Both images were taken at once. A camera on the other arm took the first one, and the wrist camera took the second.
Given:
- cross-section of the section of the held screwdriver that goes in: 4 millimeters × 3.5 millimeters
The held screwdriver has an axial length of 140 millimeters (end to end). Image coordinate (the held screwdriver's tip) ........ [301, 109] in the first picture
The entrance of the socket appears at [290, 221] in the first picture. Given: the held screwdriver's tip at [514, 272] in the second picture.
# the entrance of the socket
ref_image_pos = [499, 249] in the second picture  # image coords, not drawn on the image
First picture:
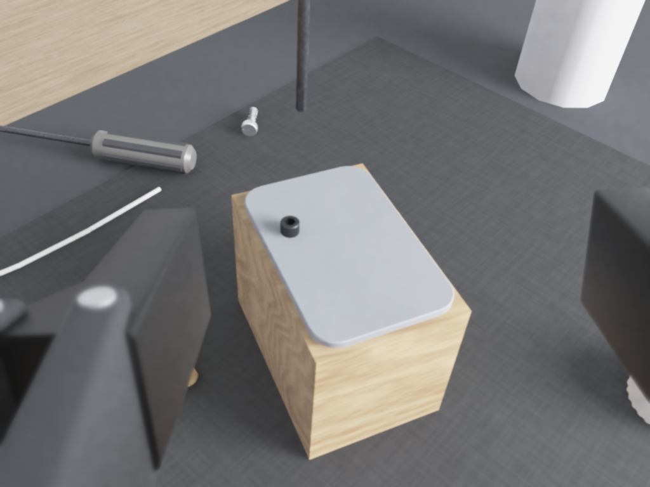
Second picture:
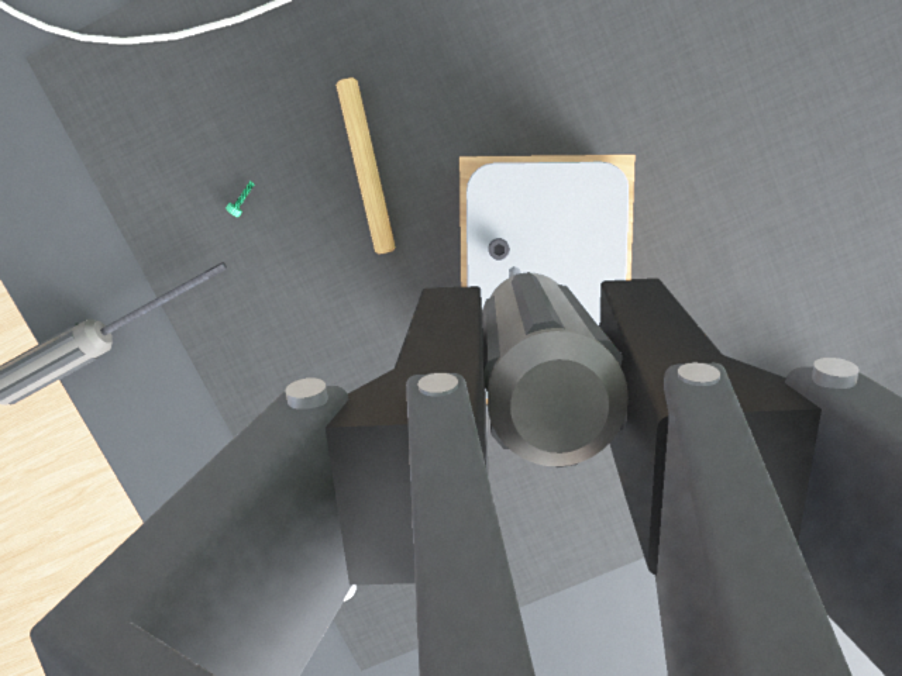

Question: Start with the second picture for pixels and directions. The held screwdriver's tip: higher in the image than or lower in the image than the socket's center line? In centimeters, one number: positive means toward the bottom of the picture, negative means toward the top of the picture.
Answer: 0.14
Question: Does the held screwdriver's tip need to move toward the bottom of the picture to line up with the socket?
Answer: no
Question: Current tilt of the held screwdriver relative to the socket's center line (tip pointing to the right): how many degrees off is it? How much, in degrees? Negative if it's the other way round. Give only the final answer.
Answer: 0
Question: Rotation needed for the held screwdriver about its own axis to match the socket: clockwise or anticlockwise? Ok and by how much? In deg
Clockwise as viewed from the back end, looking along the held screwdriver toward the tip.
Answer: Can't tell exactly from this view: probably between 10° clockwise and 22° anticlockwise. I'd look again from closer, or from another side.
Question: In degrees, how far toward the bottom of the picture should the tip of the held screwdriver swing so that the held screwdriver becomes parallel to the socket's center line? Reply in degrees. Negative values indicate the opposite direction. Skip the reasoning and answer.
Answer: 0
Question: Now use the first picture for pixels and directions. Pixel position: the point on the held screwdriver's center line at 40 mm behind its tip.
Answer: [303, 5]
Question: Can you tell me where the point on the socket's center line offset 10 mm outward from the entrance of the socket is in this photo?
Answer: [290, 204]
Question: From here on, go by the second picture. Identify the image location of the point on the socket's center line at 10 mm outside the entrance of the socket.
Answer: [500, 252]
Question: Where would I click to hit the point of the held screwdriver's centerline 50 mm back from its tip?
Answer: [522, 297]
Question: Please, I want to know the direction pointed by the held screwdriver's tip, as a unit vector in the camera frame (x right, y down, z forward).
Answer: [0.03, -0.20, 0.98]
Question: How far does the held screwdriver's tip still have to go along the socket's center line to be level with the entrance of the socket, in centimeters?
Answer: 5.71 cm
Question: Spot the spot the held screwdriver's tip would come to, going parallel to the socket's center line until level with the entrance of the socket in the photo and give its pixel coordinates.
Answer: [507, 253]
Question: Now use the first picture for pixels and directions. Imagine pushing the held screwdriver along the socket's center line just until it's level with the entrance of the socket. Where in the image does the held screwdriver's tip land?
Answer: [297, 222]
